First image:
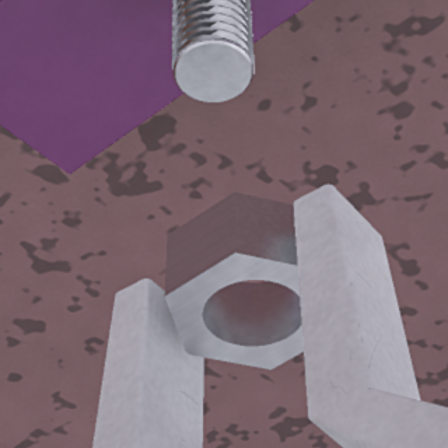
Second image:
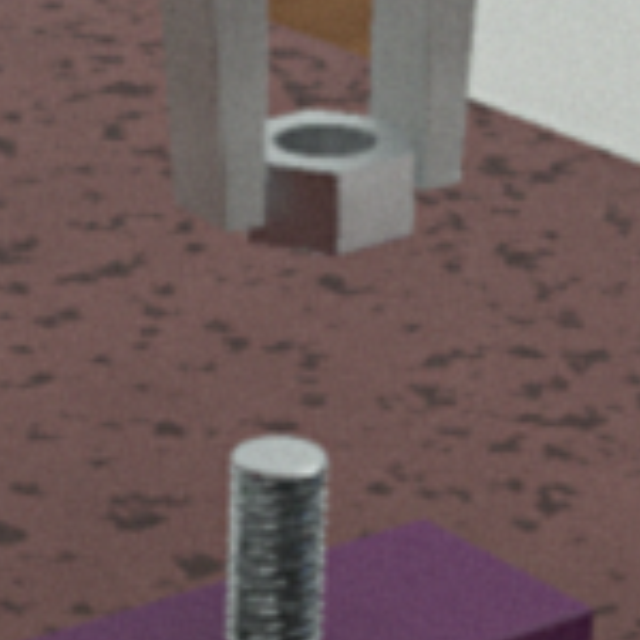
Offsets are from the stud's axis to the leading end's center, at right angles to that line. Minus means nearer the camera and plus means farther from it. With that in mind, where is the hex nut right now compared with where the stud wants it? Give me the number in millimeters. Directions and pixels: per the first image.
+3.1 mm
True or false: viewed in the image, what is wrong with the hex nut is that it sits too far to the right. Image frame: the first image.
True
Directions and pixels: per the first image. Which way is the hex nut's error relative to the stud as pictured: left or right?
Right
